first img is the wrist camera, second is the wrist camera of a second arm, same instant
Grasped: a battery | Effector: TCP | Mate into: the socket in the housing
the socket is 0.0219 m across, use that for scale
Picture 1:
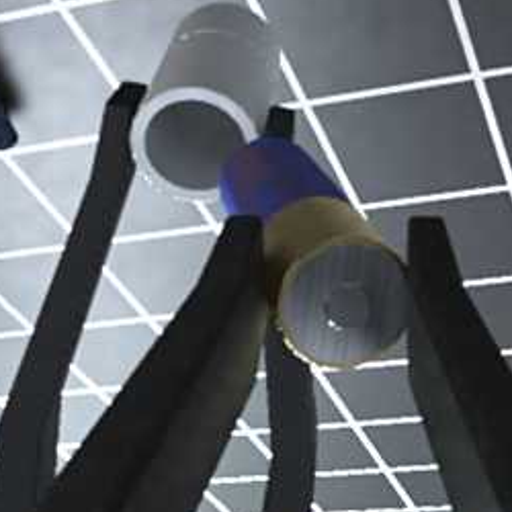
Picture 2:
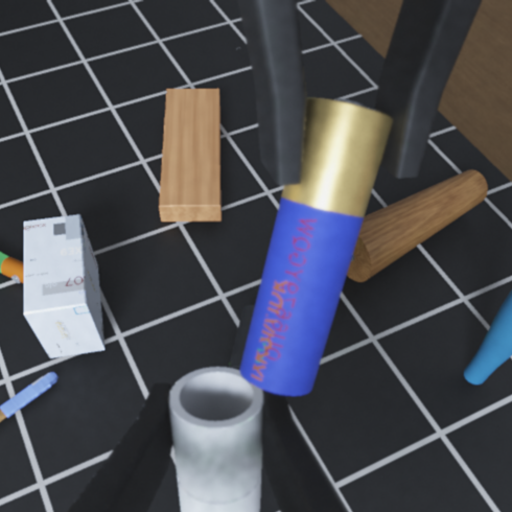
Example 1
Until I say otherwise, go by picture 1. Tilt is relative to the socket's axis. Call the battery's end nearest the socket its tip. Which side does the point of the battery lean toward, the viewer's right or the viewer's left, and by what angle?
The viewer's left, 10.7°

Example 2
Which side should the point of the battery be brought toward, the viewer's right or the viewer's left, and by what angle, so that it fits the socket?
The viewer's right, 10.7°

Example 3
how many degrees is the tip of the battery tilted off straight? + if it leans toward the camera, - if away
-17.8°

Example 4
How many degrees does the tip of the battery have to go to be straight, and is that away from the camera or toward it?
17.8°, toward the camera

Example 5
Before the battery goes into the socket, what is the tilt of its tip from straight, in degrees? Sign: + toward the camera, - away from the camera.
-17.8°

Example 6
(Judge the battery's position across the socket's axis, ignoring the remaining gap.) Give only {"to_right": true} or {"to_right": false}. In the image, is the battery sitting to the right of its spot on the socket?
{"to_right": true}
